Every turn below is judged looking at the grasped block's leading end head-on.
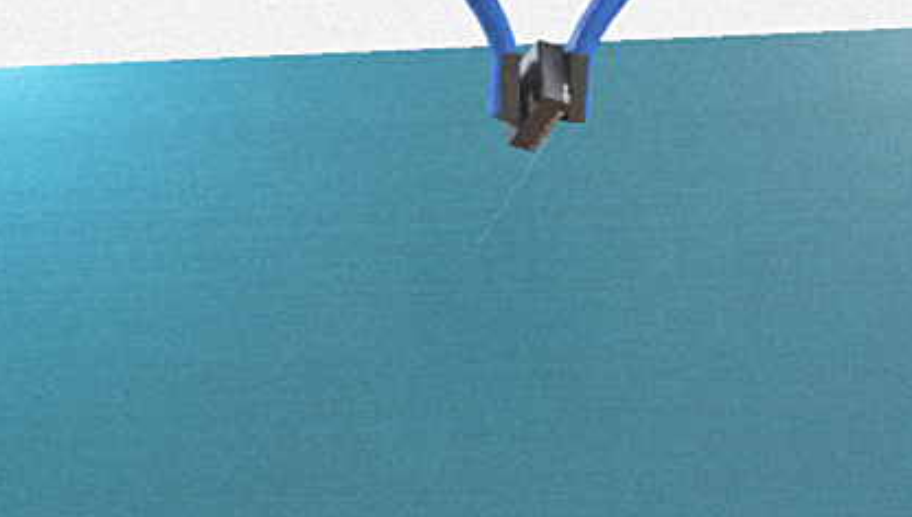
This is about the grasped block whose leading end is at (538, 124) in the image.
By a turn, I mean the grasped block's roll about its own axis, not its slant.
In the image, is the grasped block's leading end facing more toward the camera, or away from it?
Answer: Toward

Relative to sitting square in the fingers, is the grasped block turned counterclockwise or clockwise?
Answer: Clockwise
